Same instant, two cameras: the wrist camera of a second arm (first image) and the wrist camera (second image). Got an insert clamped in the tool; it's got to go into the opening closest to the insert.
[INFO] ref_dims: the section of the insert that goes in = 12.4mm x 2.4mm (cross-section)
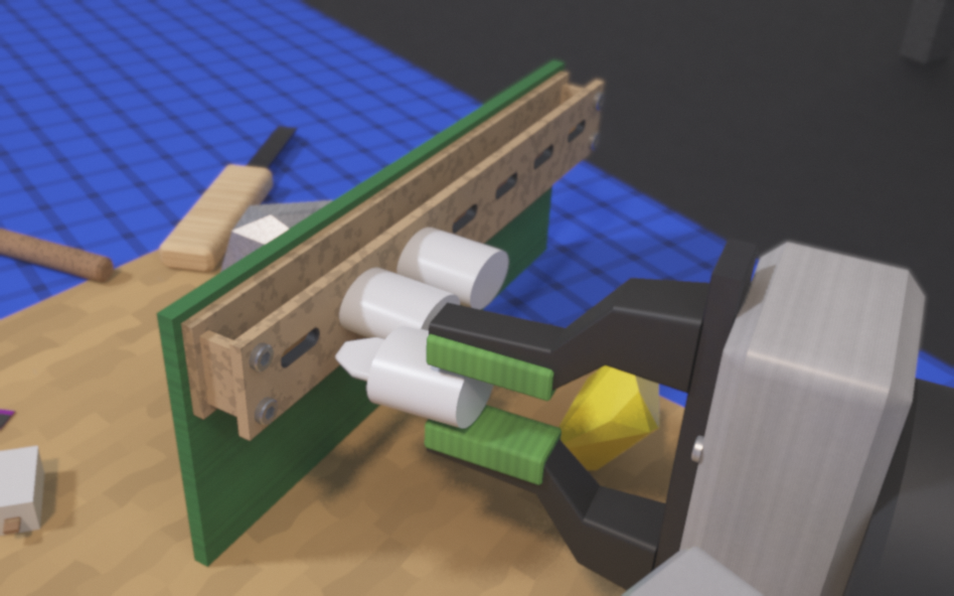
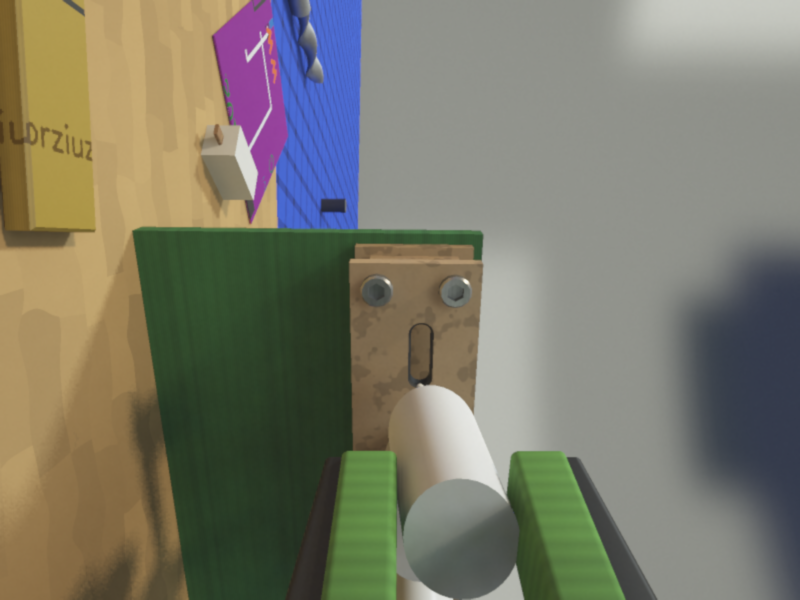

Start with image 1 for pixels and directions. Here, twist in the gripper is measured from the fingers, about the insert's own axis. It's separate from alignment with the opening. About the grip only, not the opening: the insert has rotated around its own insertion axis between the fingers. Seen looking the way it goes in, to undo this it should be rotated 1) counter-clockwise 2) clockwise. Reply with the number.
2
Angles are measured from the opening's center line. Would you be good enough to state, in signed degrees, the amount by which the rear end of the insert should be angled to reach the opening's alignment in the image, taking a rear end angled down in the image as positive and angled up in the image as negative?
+6°
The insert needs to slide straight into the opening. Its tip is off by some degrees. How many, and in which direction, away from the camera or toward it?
3 degrees, away from the camera.
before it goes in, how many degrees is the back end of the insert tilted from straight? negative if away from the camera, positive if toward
+3°
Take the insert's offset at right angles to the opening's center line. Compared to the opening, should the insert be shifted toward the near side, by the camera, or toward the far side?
Toward the near side, 3.1 mm.
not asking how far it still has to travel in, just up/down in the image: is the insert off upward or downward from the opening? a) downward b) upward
b
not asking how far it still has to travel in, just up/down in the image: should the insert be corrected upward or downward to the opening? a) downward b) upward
a
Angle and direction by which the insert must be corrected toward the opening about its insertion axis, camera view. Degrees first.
15° clockwise
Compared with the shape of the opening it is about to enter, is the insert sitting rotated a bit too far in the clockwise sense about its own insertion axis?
No
